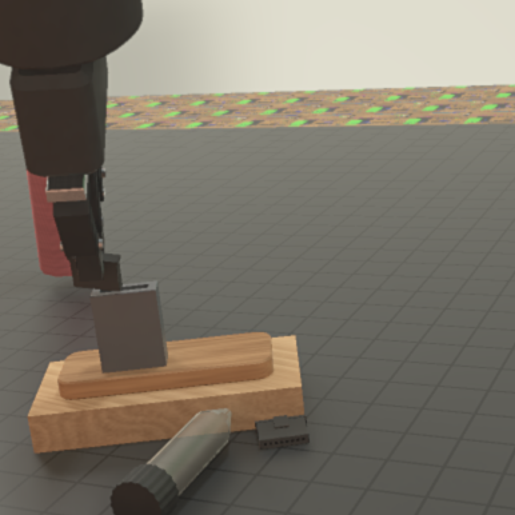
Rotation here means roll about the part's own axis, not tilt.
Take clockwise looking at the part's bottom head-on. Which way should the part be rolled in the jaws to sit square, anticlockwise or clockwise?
clockwise
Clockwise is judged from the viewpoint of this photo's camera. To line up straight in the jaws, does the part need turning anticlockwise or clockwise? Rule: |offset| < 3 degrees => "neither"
anticlockwise
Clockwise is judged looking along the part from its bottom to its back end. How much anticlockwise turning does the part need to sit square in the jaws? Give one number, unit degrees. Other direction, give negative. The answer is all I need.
-14
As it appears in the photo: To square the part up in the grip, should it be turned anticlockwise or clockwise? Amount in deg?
anticlockwise, 14 degrees
